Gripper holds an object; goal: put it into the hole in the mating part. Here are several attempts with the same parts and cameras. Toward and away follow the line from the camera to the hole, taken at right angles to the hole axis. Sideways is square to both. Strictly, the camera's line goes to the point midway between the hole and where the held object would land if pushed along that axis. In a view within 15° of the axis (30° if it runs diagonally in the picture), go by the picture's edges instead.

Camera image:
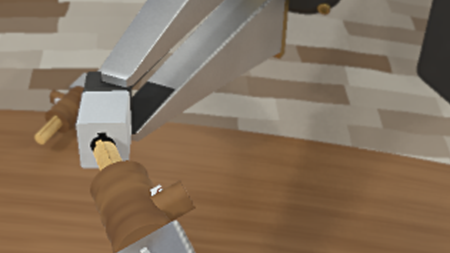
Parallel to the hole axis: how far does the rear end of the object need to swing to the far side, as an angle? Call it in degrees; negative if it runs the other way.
4
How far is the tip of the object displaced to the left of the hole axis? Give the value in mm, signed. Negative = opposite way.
-0.5
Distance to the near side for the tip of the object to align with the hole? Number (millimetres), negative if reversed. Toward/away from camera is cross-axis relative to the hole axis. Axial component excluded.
-2.1
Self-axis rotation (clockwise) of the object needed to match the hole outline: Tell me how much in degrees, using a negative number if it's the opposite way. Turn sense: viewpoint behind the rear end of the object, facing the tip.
23
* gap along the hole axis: 4.6 mm

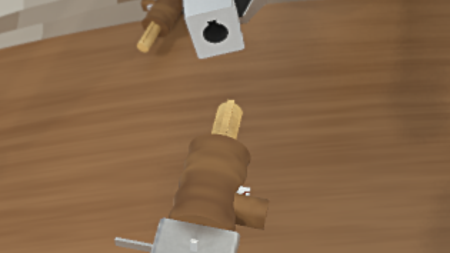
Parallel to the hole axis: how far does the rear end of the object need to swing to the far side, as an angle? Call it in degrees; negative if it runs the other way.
-2
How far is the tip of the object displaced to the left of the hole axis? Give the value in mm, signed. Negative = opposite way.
-0.6
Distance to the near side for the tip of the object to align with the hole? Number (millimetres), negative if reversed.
4.7
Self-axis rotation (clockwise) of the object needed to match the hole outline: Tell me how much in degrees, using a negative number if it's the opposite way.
-16
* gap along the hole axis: 24.3 mm

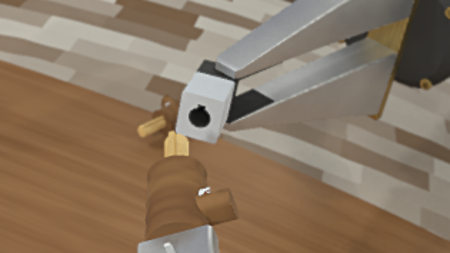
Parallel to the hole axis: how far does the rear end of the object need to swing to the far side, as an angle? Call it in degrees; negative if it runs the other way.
0
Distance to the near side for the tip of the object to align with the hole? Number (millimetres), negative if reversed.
-6.3
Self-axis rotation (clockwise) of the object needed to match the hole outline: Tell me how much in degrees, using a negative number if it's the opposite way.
29
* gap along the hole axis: 26.7 mm

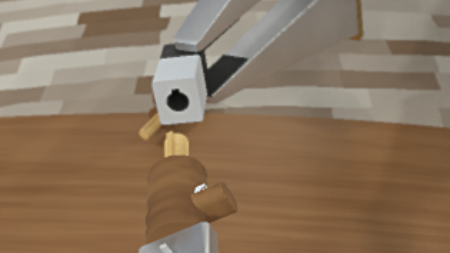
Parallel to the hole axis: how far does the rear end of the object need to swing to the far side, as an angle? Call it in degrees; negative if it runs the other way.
-2
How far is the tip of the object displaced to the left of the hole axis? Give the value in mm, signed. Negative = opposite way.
-1.9
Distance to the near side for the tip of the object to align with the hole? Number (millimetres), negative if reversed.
-3.8
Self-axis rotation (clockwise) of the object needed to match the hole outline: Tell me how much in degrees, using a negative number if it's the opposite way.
19
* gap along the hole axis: 25.5 mm

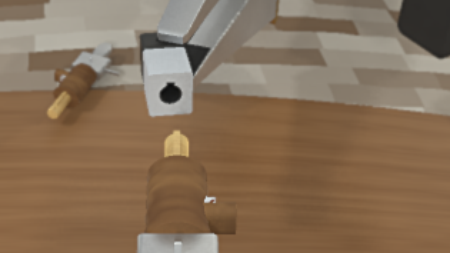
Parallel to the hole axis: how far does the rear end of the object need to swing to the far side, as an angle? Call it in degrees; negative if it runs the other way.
2
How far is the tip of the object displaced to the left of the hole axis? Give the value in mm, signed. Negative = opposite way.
1.3
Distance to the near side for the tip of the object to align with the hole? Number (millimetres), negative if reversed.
-4.5
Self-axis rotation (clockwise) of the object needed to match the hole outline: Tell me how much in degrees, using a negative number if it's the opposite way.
0
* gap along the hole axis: 27.6 mm

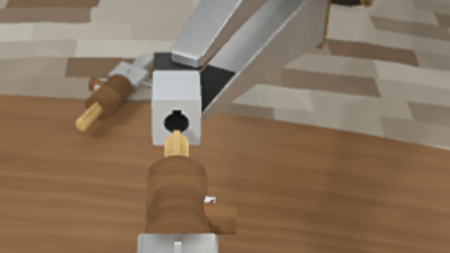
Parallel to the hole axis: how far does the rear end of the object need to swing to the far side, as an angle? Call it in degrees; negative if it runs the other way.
0
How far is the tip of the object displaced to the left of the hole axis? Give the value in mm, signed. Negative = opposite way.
0.0
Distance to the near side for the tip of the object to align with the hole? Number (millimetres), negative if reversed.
0.0
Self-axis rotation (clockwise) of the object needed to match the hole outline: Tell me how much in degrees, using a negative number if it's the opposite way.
0
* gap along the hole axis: 8.1 mm

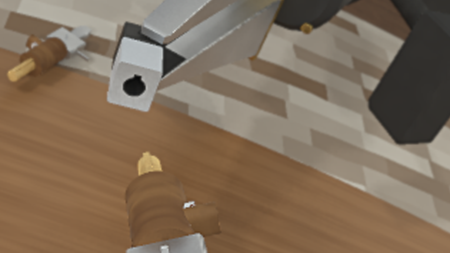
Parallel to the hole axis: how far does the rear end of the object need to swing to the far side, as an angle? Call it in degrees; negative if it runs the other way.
8
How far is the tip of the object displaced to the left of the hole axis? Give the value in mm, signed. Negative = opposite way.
-5.0
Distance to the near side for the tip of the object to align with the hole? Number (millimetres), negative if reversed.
3.9
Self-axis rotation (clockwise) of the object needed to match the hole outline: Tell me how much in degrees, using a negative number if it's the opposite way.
28
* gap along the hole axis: 29.2 mm

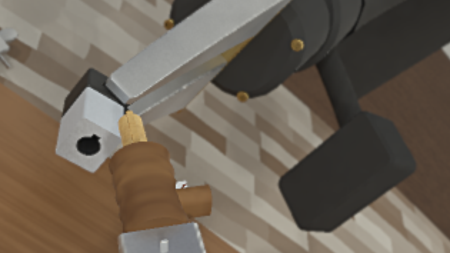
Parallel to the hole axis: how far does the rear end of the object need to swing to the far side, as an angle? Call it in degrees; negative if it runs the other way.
-6
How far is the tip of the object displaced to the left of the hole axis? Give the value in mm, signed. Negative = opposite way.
-9.5
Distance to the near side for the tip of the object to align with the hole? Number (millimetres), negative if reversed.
-14.6
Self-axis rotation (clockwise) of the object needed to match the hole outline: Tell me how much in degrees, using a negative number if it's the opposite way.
38
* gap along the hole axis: 8.6 mm
